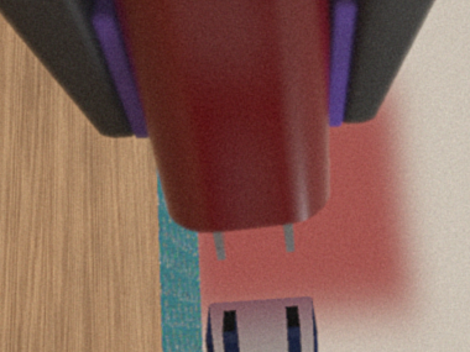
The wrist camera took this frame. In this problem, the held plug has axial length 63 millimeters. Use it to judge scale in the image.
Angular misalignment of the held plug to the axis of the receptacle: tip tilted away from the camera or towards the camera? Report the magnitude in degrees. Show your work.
If it were straight, the held plug would be seen about 62° from end-on
It's seen about 43° from end-on
Its back end leans 62 - 43 = 19° towards the camera, so its tip points away from the camera
Answer: away, 19 degrees

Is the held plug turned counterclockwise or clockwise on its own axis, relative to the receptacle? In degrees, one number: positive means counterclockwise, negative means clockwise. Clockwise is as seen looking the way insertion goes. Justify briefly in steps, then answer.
Across its tip, its midline runs from (217, 249) to (292, 240)
Matched to the receptacle, that would run from (217, 248) to (292, 241)
So it's rolled about 2° counterclockwise
Answer: 2

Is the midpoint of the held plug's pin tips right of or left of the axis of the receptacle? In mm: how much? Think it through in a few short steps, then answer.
Tip at (255, 244), receptacle at (261, 318)
Gap along the axis ≈ 16.9 mm
Pushed straight in, it lands at (261, 319)
Its miss has a component of 0.0 px left
Scale that way ≈ 5.03 px/mm
Offset = 0.0 / 5.03 = 0.0 mm
Answer: 0.0 mm

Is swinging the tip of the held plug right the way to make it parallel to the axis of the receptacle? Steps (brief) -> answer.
Tip at (255, 244)
30 mm back along its center line: (238, 112)
If it were straight, that would be at (243, 87)
The difference has a component of 6.0 px left
At about 6.2 px/mm, that's 6.0 / 6.2 = 1.0 mm
Its back end leans asin(1.0 / 30) = 2° that way, so its tip points right
Answer: no
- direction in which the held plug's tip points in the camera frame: [0.05, 0.74, 0.67]
